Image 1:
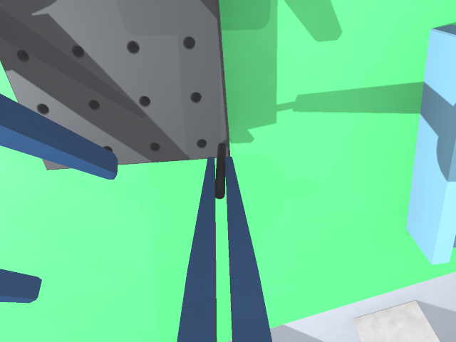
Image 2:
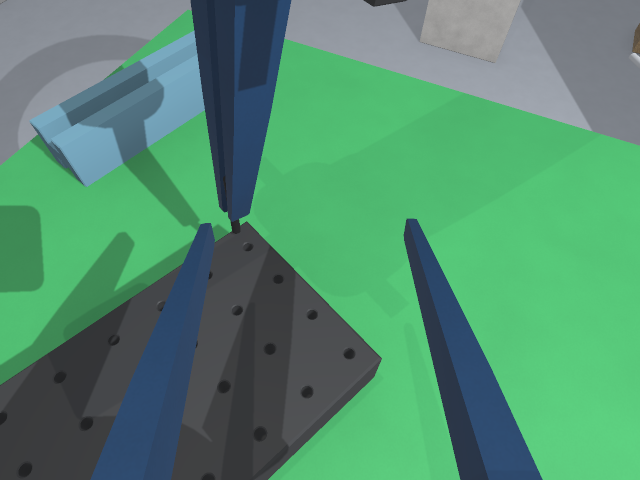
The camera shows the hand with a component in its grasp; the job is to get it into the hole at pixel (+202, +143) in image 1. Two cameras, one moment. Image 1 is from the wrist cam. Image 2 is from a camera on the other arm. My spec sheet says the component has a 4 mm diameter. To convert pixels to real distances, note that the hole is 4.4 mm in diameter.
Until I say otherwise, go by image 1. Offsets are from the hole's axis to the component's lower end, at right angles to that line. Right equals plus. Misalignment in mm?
9.2 mm
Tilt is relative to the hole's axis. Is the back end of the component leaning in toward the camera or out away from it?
away
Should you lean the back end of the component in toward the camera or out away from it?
toward
